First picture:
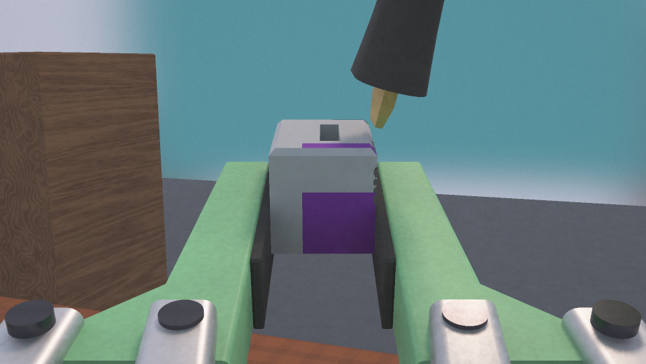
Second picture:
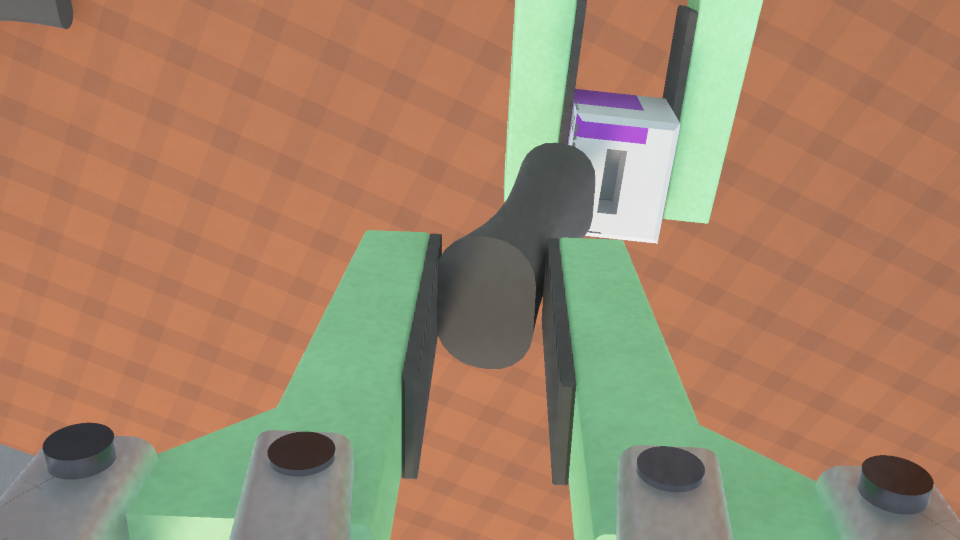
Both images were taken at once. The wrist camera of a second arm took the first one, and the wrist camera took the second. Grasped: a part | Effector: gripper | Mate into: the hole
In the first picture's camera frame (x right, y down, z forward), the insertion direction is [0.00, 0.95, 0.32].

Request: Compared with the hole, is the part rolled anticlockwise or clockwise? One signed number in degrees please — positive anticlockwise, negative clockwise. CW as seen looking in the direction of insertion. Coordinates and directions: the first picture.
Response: 4
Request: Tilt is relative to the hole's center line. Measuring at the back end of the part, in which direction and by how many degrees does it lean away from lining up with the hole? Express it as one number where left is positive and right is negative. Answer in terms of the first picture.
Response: -14°
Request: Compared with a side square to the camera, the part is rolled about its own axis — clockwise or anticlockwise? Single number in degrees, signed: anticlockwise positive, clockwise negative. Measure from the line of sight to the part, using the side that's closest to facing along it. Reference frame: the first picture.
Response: 12
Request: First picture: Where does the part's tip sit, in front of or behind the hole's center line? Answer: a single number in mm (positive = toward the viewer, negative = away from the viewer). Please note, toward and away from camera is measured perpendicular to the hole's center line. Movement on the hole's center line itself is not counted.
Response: -0.7
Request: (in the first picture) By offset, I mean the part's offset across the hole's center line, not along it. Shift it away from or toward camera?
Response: Toward
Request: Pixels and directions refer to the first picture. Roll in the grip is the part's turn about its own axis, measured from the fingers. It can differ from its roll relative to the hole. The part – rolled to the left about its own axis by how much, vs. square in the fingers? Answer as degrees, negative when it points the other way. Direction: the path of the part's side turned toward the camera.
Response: 0
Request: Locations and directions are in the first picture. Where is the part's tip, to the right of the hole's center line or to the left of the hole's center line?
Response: Right
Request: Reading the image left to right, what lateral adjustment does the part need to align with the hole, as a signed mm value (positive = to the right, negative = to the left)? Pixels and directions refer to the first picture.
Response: -7.1 mm
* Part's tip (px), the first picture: (375, 123)
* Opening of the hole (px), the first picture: (329, 132)
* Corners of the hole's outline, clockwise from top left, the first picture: (319, 124), (338, 124), (340, 140), (319, 140)
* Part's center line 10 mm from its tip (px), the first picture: (393, 60)
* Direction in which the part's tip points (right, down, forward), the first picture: [-0.24, 0.92, 0.32]
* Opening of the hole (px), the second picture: (611, 182)
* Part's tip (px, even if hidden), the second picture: (564, 182)
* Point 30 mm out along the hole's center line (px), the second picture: (635, 261)
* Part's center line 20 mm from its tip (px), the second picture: (536, 225)
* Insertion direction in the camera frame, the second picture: [0.03, -0.41, 0.91]
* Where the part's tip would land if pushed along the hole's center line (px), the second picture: (564, 179)
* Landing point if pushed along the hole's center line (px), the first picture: (375, 131)
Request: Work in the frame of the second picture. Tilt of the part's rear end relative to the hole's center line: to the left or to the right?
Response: Left
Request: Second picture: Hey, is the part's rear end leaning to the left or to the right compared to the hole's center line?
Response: Left
